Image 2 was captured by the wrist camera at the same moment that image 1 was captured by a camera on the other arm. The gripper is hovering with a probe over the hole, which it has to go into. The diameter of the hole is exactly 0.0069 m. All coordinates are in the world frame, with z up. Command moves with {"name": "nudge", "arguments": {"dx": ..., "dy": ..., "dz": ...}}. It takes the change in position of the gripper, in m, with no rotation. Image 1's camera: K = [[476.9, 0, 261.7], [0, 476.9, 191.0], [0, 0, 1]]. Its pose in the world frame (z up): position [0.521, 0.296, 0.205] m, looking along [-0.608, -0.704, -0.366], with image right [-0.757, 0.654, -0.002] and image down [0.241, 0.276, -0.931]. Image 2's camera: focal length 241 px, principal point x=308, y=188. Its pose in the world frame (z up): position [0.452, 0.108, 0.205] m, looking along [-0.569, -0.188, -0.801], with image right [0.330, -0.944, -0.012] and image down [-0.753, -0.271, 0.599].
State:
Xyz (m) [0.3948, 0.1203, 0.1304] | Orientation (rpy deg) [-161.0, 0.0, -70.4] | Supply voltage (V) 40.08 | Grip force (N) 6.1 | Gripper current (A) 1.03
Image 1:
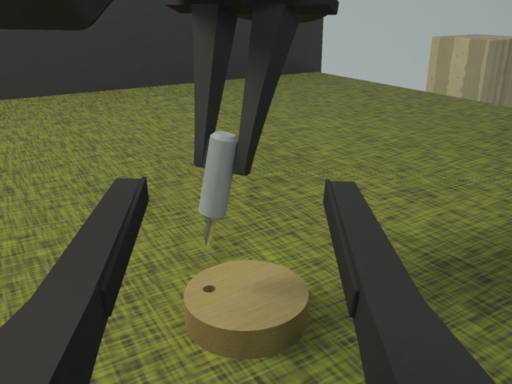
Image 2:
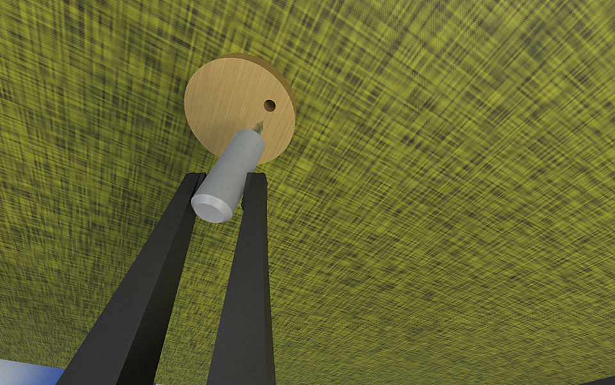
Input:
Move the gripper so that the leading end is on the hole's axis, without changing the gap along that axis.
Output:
{"name": "nudge", "arguments": {"dx": -0.0007, "dy": -0.0003, "dz": 0.0000}}
